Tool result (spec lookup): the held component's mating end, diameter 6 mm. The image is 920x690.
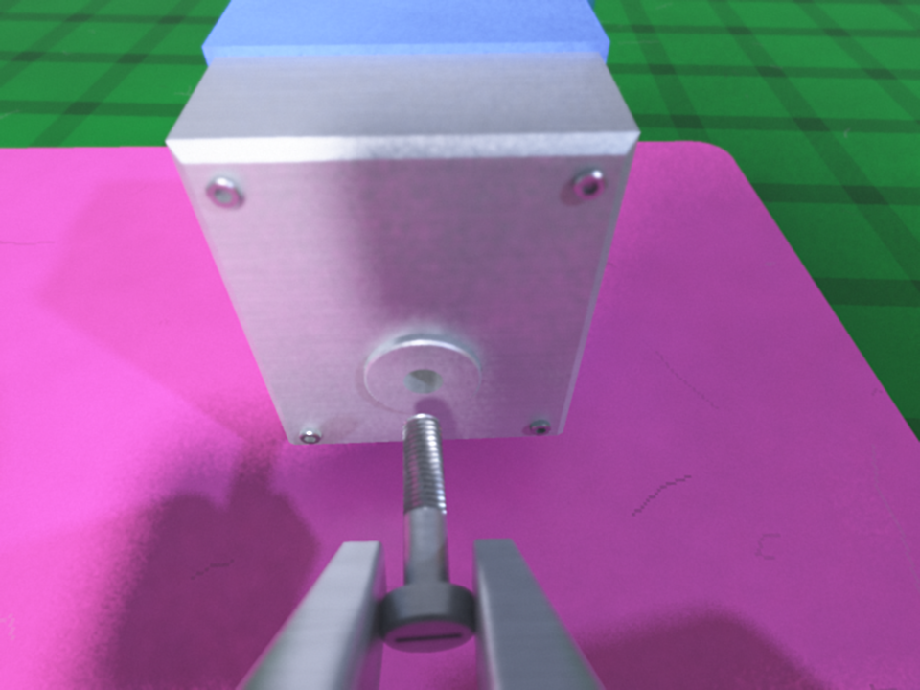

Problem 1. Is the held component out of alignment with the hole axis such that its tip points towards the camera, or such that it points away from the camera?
Away

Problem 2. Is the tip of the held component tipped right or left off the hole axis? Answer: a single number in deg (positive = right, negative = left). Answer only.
-1

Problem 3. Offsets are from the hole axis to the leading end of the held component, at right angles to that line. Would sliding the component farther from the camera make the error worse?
No

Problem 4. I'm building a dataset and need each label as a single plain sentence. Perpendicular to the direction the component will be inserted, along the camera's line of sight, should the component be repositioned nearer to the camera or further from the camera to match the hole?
It should be repositioned further from the camera.
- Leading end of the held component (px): (422, 425)
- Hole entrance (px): (423, 381)
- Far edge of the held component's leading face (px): (422, 436)
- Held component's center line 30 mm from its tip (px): (428, 630)
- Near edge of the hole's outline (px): (423, 369)
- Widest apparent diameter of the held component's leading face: 37 px
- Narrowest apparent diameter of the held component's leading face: 23 px
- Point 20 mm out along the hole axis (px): (423, 492)
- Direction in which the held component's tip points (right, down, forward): [-0.07, -0.70, 0.71]
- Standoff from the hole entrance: 9.2 mm
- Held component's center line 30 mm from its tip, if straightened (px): (422, 636)
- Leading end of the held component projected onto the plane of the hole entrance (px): (422, 378)
